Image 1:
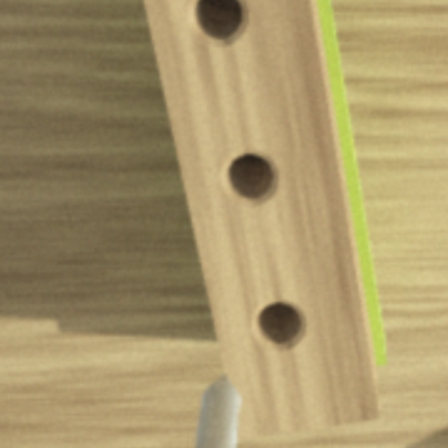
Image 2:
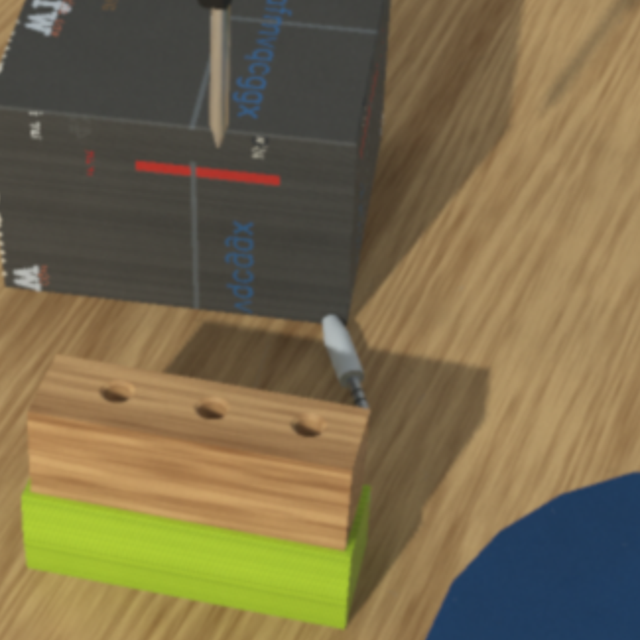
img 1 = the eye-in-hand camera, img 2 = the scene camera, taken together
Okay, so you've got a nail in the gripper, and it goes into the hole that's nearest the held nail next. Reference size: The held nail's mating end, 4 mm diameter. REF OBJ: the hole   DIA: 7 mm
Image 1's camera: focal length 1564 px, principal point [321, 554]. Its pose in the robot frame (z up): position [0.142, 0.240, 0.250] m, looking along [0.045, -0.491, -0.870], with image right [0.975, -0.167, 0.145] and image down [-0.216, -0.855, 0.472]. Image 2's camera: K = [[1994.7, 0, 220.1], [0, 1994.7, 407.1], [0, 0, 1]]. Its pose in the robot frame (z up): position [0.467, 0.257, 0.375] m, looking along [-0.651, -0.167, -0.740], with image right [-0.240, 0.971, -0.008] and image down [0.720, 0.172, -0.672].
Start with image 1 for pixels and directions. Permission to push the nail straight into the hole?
Yes. It's lined up and straight, so push it straight in.
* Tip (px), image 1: [224, 376]
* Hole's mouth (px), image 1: [250, 178]
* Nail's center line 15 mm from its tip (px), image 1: [216, 437]
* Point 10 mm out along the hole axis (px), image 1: [247, 198]
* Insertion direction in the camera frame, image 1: [0.00, -0.50, 0.87]
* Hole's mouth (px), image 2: [212, 408]
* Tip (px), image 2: [218, 147]
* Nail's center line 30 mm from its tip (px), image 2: [220, 24]
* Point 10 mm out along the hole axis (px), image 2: [213, 375]
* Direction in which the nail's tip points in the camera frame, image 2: [-0.02, 0.77, 0.63]
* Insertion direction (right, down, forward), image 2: [-0.03, 0.77, 0.64]
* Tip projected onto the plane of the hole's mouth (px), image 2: [210, 407]
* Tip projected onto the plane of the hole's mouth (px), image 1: [250, 180]
